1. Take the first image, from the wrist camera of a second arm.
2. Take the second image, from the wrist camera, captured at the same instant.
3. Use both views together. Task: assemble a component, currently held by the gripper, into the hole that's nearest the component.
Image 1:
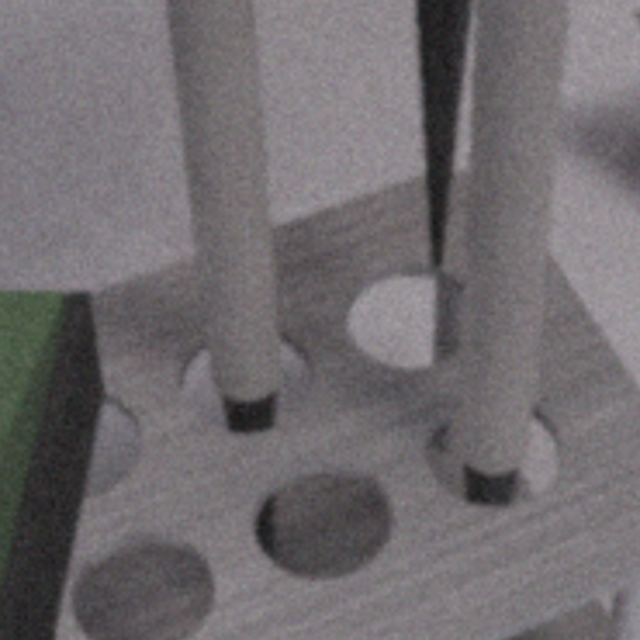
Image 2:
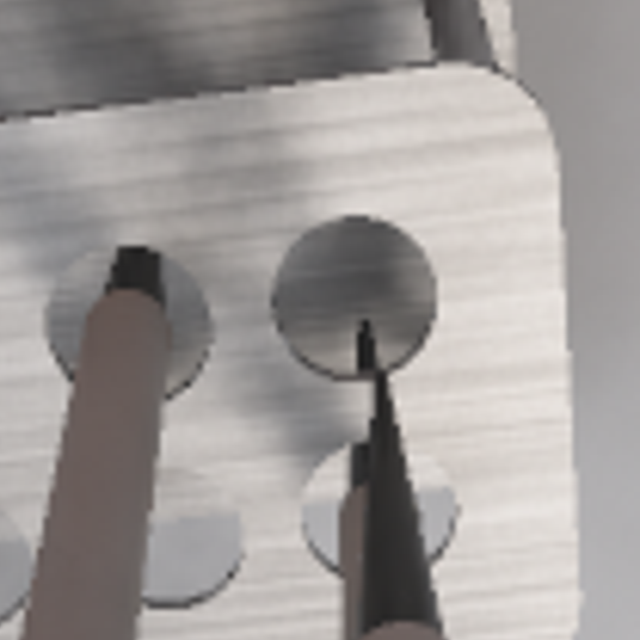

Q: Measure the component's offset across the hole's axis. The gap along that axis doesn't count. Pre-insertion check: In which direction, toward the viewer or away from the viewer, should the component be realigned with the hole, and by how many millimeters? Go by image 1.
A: Away from the viewer, 1.6 mm
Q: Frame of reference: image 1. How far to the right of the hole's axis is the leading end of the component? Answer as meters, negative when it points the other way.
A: +0.0024
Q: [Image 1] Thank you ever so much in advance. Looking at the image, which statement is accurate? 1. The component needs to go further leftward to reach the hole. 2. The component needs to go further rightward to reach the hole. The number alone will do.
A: 1
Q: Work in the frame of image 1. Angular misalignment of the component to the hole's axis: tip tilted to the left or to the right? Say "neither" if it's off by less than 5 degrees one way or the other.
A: neither
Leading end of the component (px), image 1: [437, 262]
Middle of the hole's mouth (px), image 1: [411, 315]
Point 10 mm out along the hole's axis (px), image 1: [412, 253]
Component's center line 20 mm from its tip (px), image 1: [440, 126]
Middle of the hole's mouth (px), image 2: [355, 301]
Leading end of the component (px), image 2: [380, 379]
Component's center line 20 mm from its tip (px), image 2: [389, 491]
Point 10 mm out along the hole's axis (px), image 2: [358, 347]
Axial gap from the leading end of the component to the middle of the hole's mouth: 0.0106 m
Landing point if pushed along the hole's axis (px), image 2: [376, 330]
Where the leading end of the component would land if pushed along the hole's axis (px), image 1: [435, 328]
